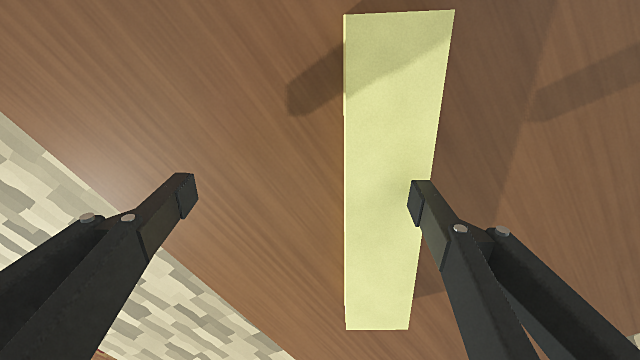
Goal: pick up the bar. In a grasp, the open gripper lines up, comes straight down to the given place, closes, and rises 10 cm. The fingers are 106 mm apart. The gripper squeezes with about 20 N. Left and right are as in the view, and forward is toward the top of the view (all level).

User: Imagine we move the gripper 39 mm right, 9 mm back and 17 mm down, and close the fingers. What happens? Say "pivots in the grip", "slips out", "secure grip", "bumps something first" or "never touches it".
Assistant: secure grip
